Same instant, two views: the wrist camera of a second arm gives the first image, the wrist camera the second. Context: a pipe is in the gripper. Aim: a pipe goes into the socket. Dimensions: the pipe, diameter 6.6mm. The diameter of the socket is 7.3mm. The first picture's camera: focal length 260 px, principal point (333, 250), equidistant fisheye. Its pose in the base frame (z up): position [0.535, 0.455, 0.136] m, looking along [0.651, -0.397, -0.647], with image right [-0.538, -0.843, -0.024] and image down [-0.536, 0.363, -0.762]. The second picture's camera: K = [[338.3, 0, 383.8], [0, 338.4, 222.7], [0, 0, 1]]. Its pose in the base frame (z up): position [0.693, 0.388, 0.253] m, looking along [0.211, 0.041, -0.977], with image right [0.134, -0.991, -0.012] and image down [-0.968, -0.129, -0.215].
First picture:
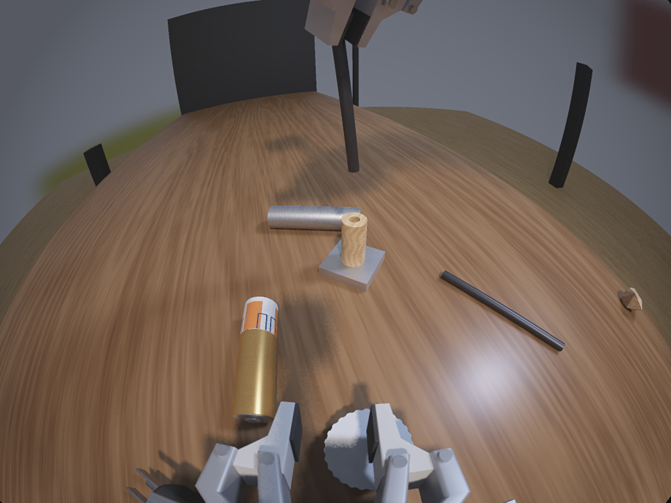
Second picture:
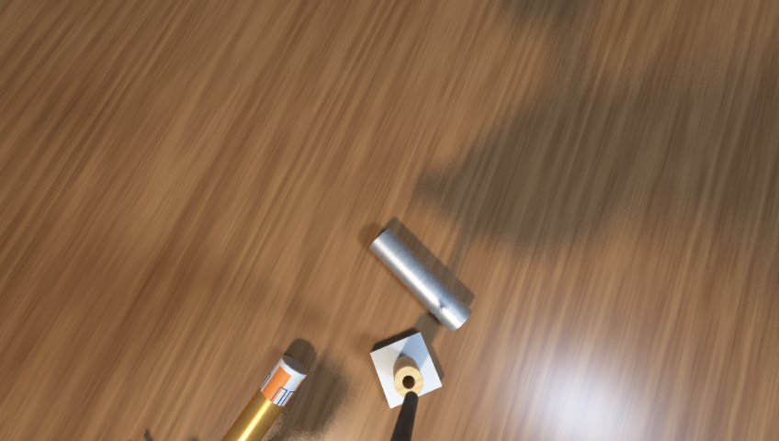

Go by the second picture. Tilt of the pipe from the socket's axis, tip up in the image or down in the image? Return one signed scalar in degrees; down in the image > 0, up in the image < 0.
0
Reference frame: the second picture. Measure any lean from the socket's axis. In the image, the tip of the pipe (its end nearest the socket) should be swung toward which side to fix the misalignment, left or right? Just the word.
left
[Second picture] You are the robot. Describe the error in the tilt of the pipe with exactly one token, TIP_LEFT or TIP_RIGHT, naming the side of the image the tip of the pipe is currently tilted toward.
TIP_RIGHT
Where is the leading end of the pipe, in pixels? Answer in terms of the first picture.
(353, 170)
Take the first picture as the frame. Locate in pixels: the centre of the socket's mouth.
(354, 219)
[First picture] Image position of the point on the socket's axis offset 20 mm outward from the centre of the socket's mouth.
(354, 191)
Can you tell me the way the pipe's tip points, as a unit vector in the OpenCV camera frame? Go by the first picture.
[0.13, 0.70, 0.70]
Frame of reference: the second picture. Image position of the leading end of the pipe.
(411, 398)
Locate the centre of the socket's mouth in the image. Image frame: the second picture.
(408, 382)
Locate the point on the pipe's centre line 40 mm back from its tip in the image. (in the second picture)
(403, 429)
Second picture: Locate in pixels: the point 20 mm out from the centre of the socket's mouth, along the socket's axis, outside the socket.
(410, 391)
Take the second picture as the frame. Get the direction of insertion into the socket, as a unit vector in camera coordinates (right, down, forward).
[0.01, 0.21, 0.98]
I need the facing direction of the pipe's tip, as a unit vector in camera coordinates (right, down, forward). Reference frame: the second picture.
[0.15, 0.22, 0.96]
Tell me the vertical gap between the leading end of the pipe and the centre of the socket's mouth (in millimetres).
34.4 mm
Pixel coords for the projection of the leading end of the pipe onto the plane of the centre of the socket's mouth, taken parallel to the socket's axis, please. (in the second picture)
(407, 381)
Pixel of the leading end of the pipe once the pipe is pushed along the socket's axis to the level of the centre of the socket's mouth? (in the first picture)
(352, 219)
